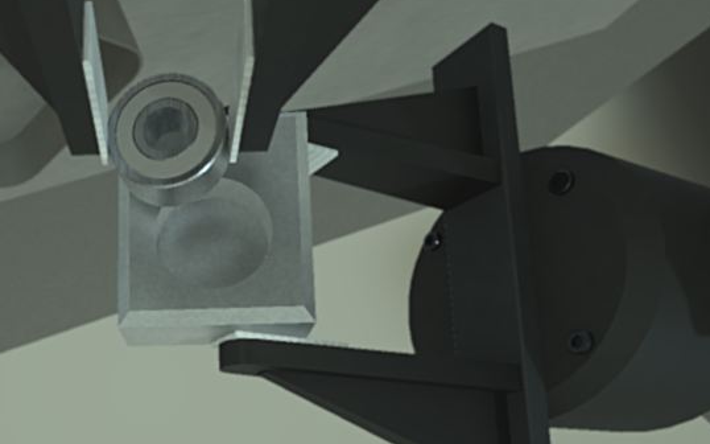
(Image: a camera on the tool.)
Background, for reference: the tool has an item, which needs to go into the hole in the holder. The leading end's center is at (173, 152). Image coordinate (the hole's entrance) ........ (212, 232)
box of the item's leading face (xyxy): [117, 98, 230, 207]
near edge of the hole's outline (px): (216, 288)
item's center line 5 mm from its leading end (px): (167, 137)
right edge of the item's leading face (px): (230, 143)
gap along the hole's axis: 3.3 mm
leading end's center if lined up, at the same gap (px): (212, 224)
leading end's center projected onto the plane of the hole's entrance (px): (174, 162)
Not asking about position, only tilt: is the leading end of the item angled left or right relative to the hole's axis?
right
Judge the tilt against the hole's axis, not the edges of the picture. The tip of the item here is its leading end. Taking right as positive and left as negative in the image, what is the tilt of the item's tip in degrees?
6°
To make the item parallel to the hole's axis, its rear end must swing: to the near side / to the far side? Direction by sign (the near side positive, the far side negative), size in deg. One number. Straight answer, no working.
-2
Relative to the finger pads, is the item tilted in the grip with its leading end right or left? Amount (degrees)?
right, 10 degrees
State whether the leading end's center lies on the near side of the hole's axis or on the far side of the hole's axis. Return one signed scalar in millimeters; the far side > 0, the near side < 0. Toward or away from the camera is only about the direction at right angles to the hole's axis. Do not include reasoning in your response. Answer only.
13.3
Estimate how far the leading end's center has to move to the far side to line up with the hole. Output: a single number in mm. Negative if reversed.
-13.3
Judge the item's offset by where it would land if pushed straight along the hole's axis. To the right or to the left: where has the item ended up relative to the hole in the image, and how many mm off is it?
To the left, 5.8 mm
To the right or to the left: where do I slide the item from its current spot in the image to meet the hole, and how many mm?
To the right, 5.8 mm
